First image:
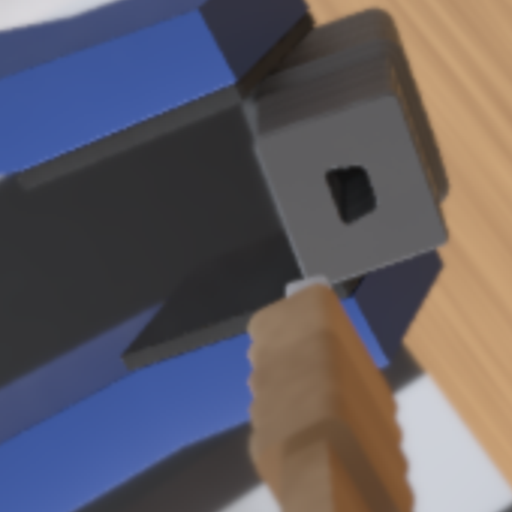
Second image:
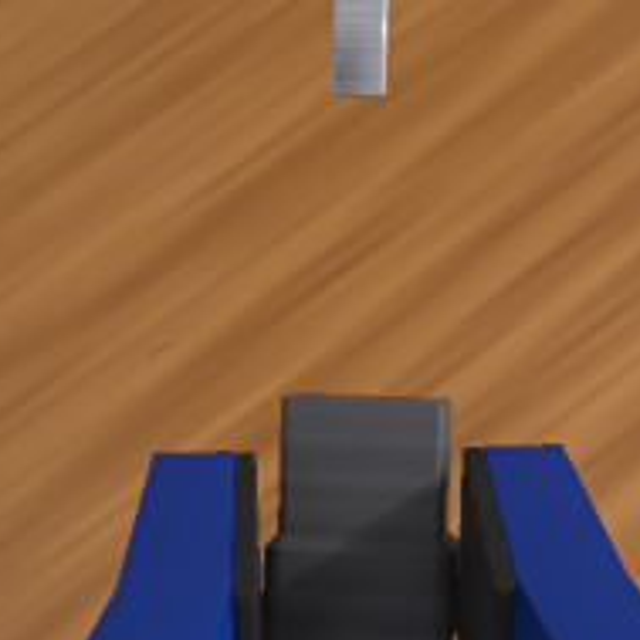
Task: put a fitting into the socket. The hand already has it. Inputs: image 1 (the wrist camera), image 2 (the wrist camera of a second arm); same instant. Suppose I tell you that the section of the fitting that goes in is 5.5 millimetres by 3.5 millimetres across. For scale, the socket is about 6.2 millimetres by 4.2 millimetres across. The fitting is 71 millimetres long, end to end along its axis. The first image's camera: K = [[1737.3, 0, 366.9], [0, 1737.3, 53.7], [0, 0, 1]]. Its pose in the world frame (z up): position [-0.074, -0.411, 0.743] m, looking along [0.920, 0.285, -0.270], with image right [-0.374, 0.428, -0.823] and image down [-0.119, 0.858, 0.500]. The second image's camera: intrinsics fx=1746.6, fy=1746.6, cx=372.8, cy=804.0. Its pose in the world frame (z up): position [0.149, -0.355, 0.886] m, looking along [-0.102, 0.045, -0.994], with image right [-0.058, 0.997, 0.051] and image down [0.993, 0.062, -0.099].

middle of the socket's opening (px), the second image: (369, 396)
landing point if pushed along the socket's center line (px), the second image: (348, 396)

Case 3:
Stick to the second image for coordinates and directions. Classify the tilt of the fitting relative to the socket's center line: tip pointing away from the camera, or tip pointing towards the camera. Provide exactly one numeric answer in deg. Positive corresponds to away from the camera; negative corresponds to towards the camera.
-1
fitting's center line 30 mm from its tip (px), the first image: (335, 473)
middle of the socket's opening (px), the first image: (352, 192)
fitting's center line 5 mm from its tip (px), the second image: (359, 43)
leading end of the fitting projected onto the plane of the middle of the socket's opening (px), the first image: (310, 187)
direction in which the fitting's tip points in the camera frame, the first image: [-0.07, -0.25, 0.97]
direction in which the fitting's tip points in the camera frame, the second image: [-0.04, 0.97, 0.23]

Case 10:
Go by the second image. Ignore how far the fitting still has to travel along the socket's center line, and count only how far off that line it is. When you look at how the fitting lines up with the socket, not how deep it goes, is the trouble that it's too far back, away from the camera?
No

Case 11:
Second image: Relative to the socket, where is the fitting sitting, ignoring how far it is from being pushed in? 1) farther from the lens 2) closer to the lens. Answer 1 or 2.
2
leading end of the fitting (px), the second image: (357, 96)
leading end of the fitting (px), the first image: (317, 302)
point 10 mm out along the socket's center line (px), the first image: (357, 227)

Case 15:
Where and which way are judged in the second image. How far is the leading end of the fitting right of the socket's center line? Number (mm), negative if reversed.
-2.3

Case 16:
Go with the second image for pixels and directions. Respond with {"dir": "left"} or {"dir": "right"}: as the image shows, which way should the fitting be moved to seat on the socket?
{"dir": "right"}

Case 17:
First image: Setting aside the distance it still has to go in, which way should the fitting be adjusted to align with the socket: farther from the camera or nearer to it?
Farther

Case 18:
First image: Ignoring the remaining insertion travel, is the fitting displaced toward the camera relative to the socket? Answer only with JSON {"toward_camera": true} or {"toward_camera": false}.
{"toward_camera": true}
